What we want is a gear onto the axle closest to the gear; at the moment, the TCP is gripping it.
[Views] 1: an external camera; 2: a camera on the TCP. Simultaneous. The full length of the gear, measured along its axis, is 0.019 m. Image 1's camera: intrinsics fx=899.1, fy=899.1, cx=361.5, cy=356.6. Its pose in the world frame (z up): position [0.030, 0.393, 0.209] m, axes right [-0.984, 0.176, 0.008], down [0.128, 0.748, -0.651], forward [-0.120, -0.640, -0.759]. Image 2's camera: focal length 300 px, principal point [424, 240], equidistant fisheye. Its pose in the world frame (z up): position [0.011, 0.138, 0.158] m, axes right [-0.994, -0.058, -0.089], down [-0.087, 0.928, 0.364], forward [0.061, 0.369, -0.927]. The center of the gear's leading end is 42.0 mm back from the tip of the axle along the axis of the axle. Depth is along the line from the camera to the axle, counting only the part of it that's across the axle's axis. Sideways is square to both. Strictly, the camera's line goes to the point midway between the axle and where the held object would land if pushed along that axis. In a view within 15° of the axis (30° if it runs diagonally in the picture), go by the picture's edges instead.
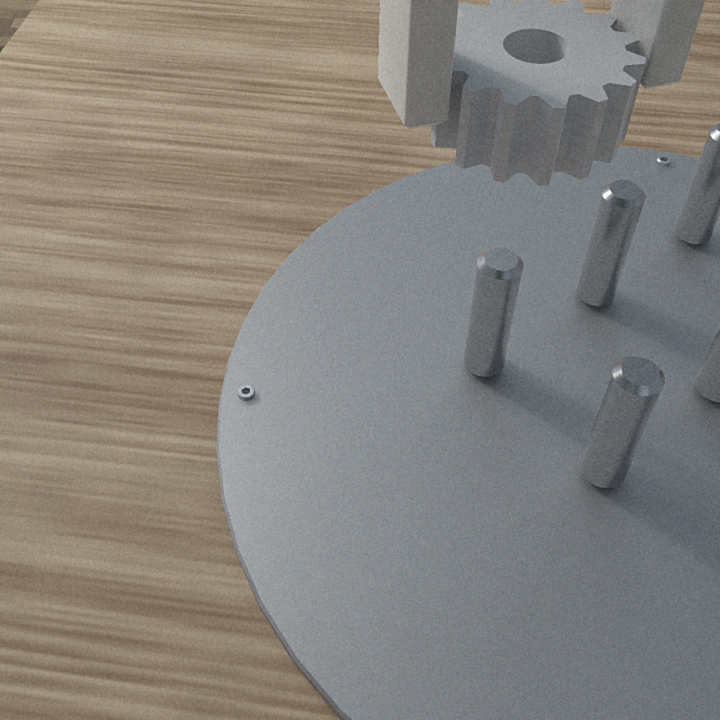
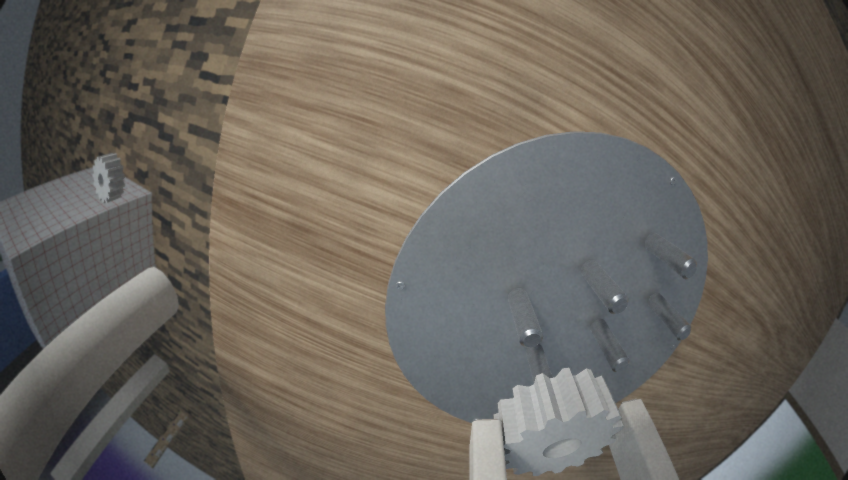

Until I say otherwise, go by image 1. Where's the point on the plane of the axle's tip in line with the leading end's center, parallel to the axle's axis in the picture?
[500, 258]
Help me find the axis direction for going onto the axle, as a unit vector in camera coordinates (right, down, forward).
[-0.01, 0.65, 0.76]
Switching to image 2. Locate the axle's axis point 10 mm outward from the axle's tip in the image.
[536, 354]
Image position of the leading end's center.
[551, 408]
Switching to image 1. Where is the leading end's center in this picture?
[523, 122]
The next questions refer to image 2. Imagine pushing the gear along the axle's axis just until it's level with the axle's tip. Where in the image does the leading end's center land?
[531, 340]
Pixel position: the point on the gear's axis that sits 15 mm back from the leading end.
[560, 439]
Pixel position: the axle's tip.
[532, 340]
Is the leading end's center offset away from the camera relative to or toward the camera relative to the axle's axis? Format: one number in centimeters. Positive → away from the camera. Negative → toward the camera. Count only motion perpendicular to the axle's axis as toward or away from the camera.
-0.03
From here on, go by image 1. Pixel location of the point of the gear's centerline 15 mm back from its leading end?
[533, 62]
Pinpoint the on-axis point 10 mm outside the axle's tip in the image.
[506, 229]
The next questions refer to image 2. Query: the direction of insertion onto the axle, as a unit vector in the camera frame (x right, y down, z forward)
[0.09, -0.36, 0.93]
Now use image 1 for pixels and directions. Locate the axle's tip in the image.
[501, 258]
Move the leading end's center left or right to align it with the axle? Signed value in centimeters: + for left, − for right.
-0.03
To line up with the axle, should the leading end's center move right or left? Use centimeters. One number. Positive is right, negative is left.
+0.03
